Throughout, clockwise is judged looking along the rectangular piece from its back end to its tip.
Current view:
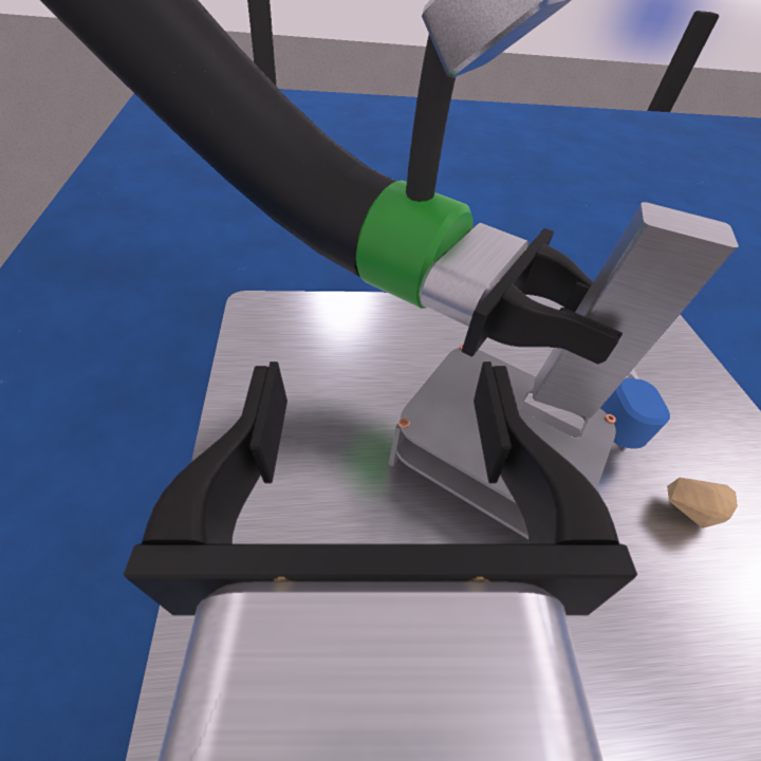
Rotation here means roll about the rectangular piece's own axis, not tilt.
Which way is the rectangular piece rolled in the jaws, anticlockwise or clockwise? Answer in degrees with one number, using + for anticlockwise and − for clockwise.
16
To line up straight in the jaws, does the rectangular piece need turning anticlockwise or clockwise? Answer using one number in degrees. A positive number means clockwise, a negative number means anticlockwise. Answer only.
16
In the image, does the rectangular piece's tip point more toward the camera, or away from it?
away
